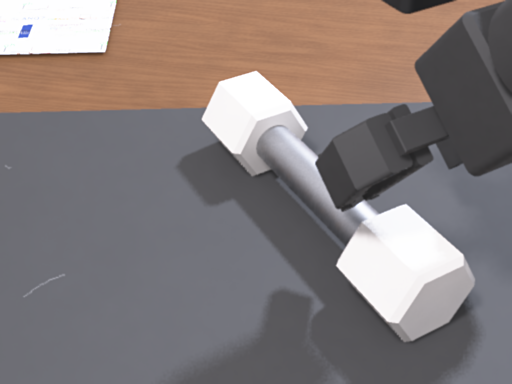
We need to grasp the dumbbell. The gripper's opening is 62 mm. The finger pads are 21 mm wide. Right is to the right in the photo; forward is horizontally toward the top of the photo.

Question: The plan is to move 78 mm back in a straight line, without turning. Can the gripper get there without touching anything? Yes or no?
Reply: No
